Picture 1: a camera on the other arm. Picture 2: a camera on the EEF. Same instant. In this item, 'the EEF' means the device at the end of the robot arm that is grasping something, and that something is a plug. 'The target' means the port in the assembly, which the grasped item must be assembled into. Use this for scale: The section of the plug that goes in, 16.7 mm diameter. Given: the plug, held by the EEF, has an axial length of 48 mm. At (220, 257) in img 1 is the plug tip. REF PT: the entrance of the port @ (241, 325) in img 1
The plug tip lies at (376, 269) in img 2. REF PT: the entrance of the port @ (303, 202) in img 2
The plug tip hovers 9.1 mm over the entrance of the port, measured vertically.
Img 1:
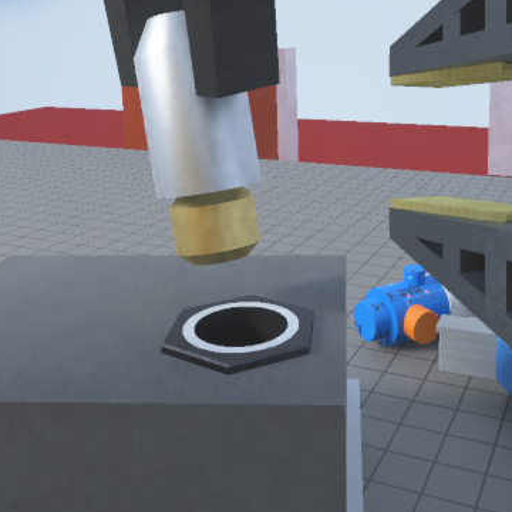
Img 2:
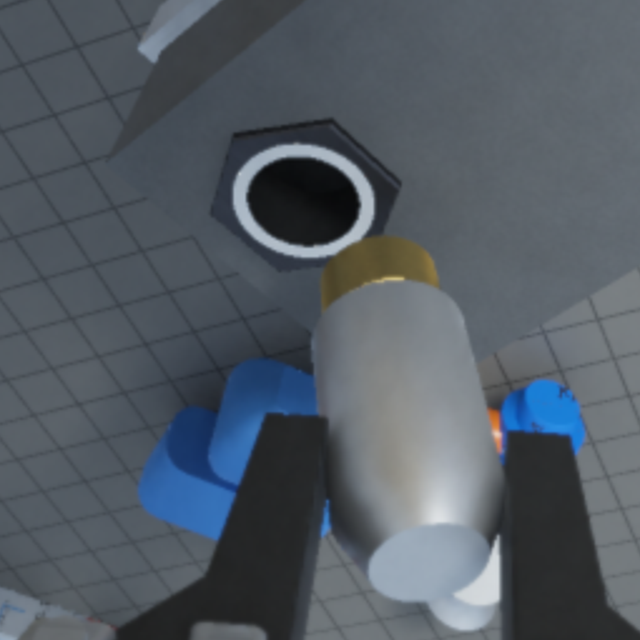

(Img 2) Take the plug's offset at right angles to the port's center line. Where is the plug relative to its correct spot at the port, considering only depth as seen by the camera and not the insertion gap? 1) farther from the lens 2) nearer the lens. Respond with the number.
1

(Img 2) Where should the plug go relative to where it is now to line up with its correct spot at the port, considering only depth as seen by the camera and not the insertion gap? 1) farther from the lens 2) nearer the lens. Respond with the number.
2

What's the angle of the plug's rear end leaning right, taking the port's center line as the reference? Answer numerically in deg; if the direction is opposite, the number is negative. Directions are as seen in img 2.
12
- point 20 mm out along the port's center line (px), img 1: (237, 221)
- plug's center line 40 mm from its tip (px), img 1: (188, 58)
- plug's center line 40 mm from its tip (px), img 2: (418, 499)
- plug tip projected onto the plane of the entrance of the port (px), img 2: (381, 229)
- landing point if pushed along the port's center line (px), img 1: (222, 300)
